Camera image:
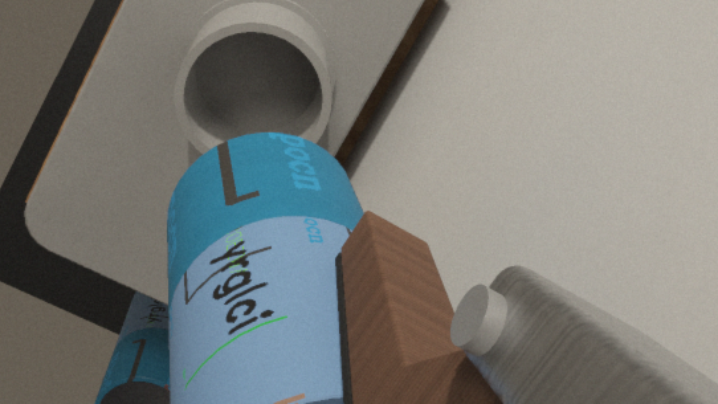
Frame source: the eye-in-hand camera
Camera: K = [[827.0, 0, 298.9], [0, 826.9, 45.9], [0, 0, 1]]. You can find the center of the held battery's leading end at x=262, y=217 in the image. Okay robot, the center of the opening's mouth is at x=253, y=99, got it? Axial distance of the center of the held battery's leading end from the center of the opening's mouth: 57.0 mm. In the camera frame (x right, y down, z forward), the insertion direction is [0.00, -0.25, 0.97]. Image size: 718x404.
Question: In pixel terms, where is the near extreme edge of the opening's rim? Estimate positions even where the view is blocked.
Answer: x=261, y=32

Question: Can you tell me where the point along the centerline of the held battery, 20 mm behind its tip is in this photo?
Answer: x=278, y=286

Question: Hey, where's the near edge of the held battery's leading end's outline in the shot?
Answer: x=275, y=131

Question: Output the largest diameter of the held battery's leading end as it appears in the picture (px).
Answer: 189

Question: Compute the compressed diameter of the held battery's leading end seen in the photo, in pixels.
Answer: 162

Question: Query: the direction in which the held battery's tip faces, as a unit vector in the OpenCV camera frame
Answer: [-0.16, -0.34, 0.93]

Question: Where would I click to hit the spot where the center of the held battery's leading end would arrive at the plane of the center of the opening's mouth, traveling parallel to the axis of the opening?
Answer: x=272, y=109

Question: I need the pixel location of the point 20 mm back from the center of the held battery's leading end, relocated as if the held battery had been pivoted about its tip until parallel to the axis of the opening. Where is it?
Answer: x=256, y=277

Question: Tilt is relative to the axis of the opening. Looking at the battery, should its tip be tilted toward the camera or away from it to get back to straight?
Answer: away

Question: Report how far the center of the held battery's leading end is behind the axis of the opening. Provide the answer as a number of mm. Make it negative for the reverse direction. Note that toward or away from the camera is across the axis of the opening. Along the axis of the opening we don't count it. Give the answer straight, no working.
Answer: 2.0

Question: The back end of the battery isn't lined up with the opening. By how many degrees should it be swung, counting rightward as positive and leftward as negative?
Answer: -10°

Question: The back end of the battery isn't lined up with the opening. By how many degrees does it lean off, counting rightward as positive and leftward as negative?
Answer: +10°
